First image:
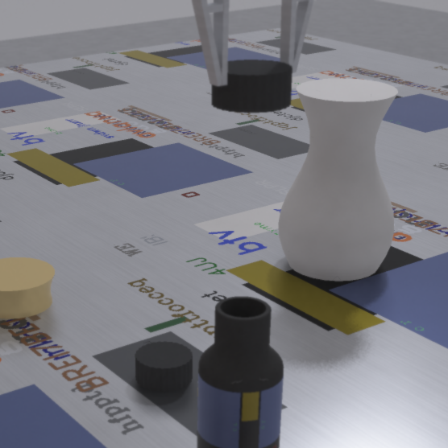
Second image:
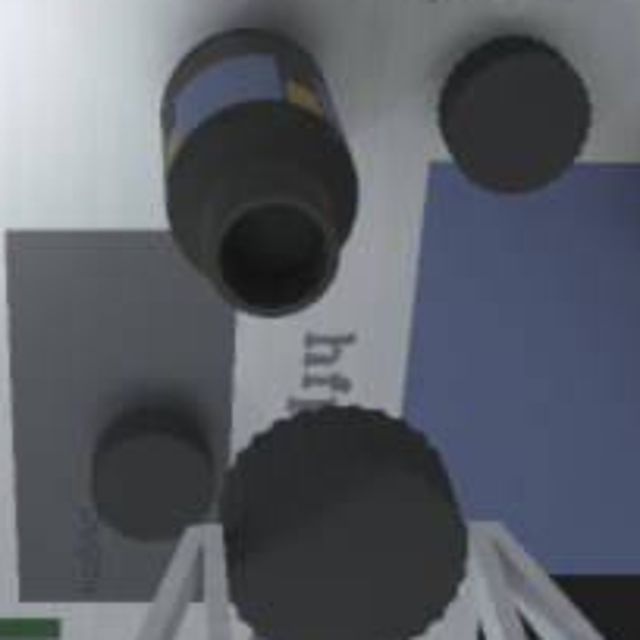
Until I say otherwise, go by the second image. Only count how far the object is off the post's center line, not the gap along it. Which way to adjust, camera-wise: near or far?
Far.

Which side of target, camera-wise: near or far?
Near.

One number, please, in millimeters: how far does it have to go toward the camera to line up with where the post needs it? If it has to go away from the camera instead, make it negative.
-0.9 mm

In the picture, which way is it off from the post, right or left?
right

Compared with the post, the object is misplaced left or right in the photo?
Right

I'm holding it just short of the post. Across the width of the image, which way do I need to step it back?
To the left.
